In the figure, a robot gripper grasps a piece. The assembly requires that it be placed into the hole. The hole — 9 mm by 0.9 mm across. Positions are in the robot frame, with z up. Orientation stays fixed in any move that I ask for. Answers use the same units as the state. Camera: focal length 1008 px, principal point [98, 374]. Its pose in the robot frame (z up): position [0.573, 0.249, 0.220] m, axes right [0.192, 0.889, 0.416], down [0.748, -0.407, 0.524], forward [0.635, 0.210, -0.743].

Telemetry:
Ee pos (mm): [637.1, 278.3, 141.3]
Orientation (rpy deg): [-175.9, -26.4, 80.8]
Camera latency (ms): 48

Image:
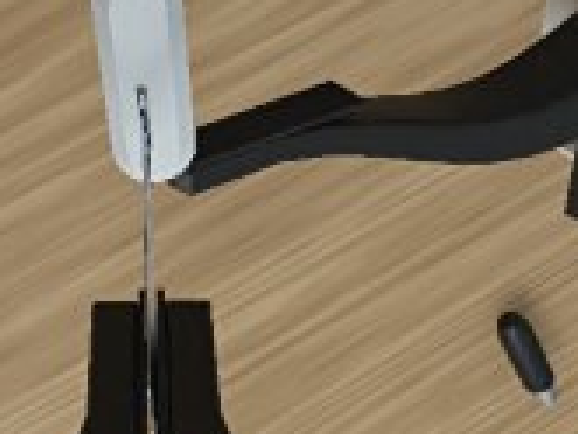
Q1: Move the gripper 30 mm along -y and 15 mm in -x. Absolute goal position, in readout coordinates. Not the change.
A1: [622.1, 248.3, 141.3]
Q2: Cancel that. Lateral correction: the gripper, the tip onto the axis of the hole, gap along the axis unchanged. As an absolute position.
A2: [637.1, 278.2, 141.2]
